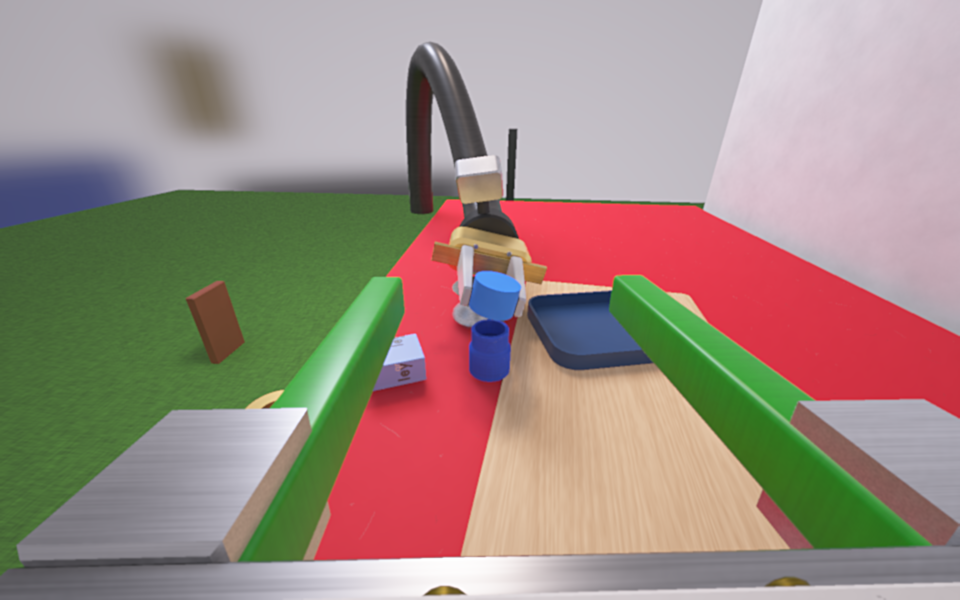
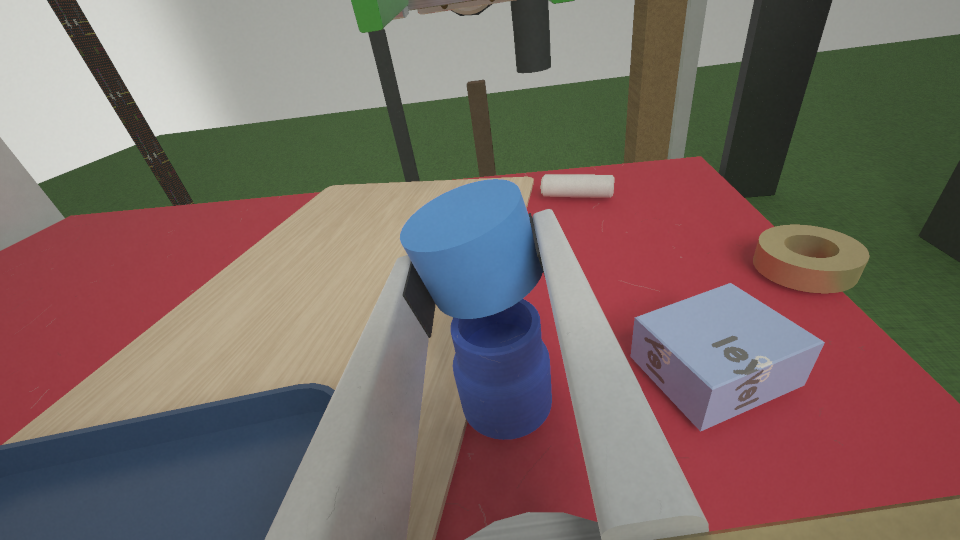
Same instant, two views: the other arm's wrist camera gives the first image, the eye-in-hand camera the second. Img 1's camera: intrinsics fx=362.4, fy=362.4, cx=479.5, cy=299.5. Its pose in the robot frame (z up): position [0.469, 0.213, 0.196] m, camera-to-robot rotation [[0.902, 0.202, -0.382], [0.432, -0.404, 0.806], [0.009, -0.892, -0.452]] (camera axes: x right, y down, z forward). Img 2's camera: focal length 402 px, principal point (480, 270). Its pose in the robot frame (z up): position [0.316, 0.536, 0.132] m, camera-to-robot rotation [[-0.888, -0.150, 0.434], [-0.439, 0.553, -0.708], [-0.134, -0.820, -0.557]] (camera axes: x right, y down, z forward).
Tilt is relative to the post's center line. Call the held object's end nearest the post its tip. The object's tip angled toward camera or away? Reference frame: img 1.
toward

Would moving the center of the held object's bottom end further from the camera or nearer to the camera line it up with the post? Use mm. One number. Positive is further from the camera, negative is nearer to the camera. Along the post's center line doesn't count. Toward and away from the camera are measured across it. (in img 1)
0

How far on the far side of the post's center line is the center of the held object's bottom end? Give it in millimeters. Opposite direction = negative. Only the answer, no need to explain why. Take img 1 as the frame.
0

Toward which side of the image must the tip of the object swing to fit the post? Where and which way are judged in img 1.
Right
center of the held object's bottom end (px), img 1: (490, 308)
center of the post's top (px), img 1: (490, 328)
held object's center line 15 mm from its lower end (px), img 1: (495, 292)
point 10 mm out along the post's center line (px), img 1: (490, 317)
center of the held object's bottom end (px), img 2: (487, 277)
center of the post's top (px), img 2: (494, 320)
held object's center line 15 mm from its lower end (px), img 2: (470, 239)
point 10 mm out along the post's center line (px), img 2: (491, 297)
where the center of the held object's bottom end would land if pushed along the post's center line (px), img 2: (494, 320)
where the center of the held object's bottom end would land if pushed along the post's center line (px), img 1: (490, 328)
